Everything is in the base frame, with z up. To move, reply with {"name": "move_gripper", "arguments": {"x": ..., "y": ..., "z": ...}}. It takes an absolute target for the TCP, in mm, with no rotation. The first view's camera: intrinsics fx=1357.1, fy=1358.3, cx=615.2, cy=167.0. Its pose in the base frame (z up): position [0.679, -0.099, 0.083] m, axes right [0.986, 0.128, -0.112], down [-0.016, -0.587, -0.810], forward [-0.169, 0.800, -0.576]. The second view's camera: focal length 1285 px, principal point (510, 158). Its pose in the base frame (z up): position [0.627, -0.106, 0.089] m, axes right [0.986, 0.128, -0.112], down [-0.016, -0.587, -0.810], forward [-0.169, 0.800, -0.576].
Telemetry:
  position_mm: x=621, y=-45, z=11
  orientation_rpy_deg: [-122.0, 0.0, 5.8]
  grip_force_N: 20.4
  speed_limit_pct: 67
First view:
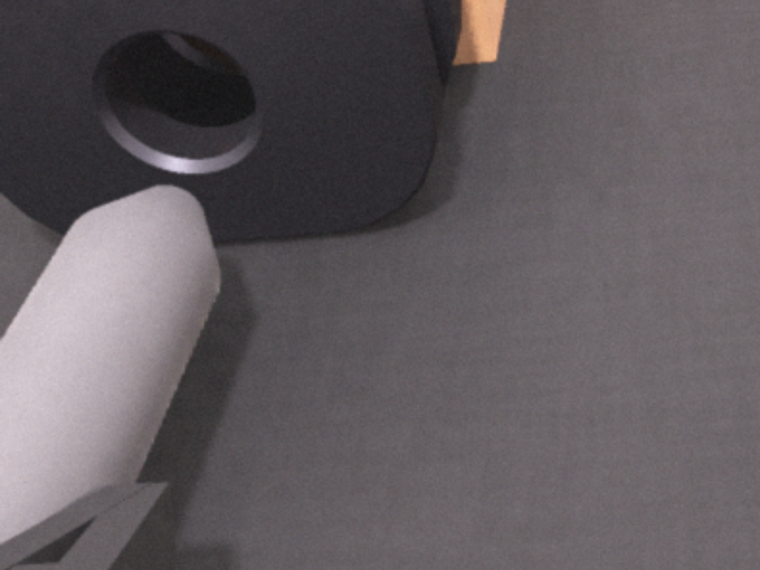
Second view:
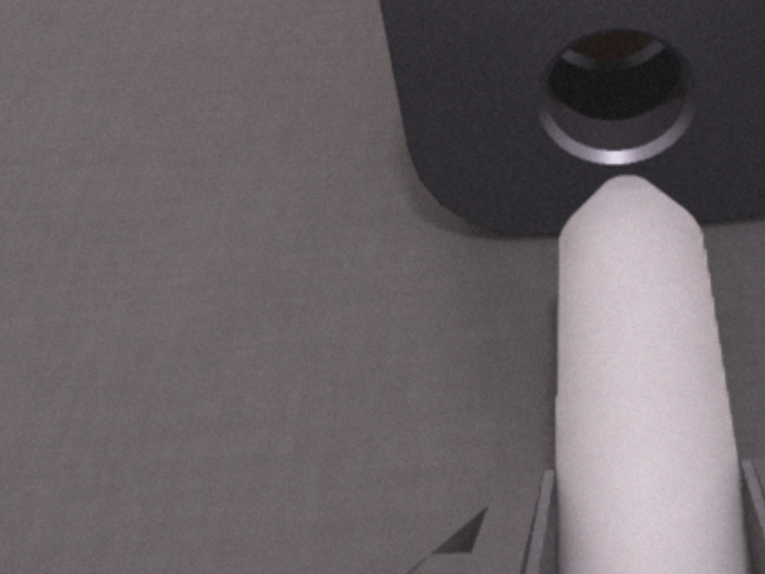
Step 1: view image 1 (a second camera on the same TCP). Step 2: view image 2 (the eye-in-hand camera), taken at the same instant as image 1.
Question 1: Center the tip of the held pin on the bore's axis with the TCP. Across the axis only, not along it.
{"name": "move_gripper", "arguments": {"x": 621, "y": -45, "z": 17}}

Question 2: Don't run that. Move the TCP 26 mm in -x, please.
{"name": "move_gripper", "arguments": {"x": 595, "y": -45, "z": 11}}
